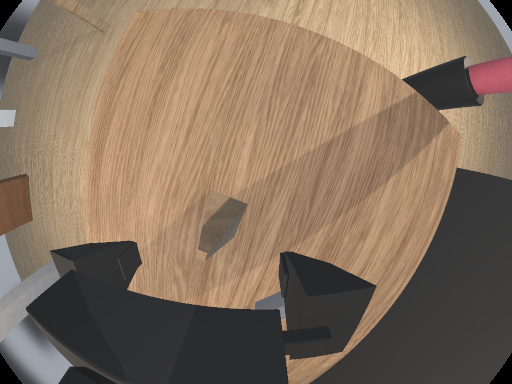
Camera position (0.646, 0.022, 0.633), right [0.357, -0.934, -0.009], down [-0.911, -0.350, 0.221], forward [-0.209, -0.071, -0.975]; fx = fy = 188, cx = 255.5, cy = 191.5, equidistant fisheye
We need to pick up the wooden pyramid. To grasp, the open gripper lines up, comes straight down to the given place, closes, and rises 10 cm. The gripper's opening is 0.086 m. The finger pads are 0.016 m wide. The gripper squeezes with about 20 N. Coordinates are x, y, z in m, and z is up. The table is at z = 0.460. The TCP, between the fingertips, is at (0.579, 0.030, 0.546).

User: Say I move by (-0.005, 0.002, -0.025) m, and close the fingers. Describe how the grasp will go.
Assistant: It's held firmly, and lifts cleanly.

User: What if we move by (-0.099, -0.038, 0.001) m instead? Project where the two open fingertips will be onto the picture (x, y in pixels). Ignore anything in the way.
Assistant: (176, 346) and (270, 356)

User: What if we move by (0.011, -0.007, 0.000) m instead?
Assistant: (150, 243) and (299, 251)
